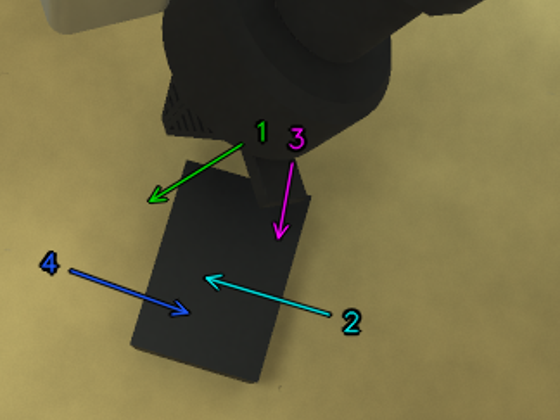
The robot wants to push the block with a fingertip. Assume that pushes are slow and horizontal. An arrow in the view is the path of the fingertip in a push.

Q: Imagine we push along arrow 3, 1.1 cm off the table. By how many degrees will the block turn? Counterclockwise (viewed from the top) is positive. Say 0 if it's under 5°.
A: -18
